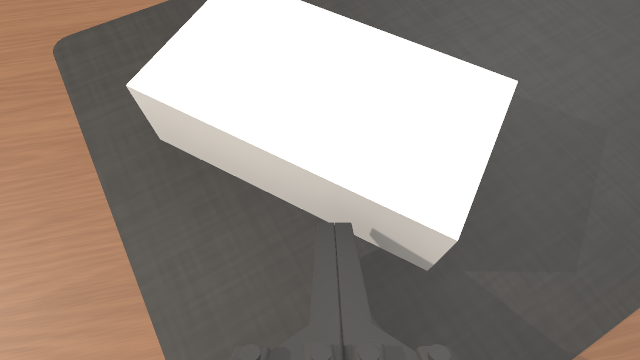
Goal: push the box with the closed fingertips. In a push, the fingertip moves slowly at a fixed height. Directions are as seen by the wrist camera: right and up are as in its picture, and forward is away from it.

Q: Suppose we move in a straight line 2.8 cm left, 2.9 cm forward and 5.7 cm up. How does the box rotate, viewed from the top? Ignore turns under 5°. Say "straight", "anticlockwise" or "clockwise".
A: clockwise

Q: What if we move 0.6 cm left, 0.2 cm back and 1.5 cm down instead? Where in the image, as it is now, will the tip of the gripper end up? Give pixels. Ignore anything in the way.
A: [315, 291]

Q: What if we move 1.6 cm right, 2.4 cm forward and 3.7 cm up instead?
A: [369, 146]

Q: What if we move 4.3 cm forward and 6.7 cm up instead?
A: [330, 84]
